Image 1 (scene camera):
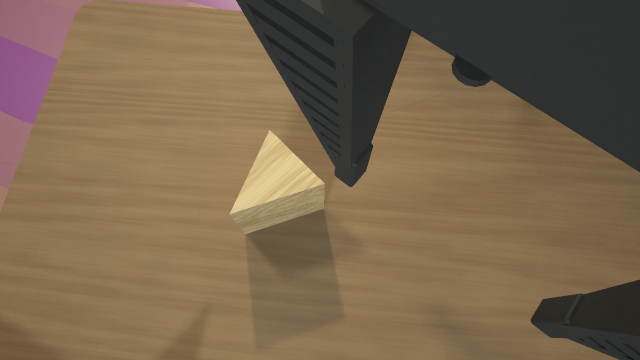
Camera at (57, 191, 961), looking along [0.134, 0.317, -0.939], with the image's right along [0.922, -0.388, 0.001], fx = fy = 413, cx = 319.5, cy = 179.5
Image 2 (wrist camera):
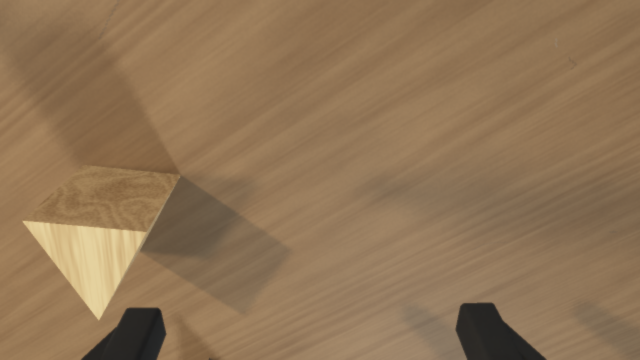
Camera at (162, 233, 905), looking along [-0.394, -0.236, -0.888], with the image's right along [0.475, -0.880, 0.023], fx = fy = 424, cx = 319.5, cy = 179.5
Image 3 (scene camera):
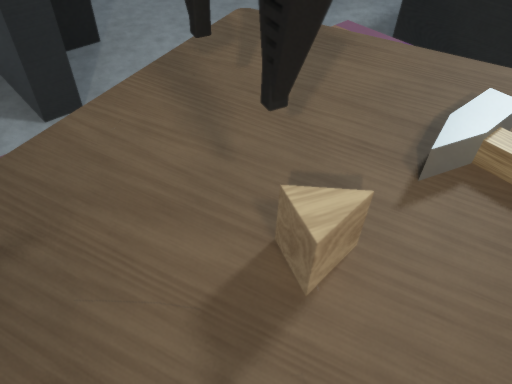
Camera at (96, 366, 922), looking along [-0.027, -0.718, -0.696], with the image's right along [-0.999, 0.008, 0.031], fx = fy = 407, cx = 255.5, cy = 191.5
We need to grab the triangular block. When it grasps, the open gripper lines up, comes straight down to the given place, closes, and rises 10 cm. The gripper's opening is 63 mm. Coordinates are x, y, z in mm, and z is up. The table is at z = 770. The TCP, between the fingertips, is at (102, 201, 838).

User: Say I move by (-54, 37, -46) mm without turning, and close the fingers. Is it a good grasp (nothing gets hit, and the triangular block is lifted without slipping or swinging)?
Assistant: Yes

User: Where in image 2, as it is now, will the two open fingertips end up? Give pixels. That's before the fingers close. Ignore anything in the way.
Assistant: (47, 285) and (233, 282)

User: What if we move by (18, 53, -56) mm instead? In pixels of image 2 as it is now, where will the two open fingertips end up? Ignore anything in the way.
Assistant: (66, 70) and (286, 69)

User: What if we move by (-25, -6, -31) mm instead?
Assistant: (187, 305) and (392, 303)
